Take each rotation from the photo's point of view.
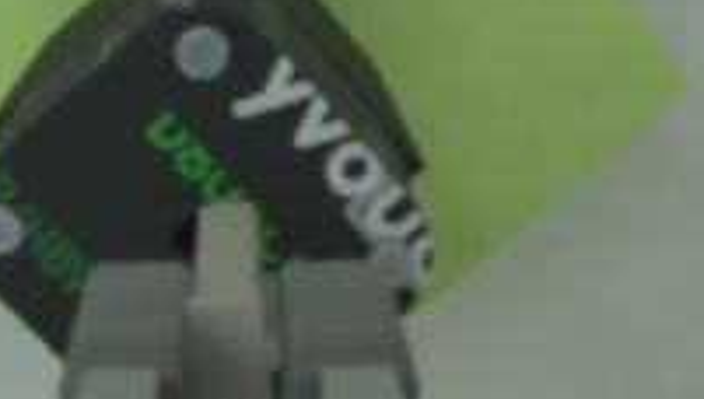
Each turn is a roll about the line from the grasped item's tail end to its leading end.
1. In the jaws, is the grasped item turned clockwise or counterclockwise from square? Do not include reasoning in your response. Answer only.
counterclockwise
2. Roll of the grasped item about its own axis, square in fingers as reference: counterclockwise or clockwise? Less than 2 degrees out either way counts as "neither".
counterclockwise
